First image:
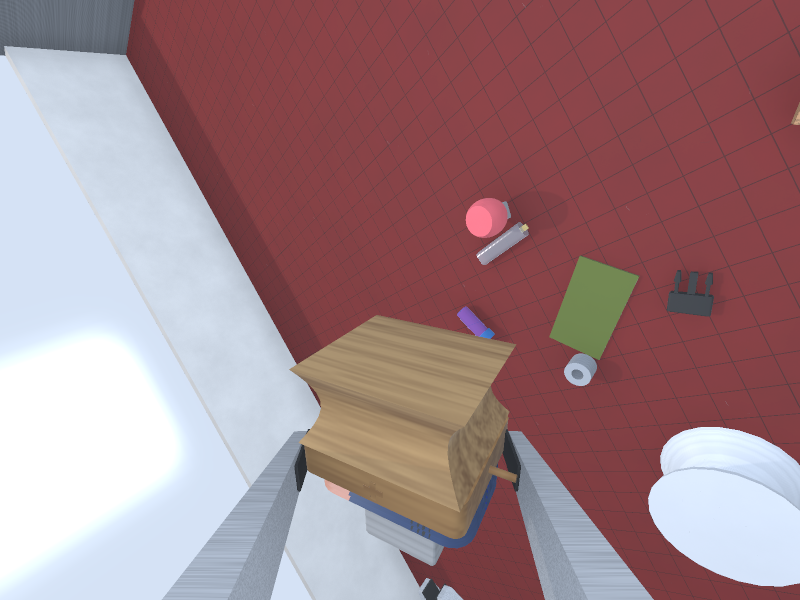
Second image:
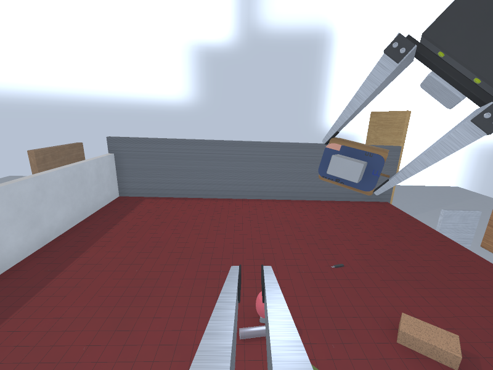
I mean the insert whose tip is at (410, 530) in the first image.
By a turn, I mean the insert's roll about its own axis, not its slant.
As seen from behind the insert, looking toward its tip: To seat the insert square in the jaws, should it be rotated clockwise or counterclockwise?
Counterclockwise
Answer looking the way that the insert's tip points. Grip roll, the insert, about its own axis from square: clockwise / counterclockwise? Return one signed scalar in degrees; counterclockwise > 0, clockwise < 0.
-29
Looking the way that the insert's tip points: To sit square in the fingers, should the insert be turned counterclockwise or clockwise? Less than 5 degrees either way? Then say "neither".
Counterclockwise
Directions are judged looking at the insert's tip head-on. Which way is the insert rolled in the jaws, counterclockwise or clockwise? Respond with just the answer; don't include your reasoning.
Counterclockwise
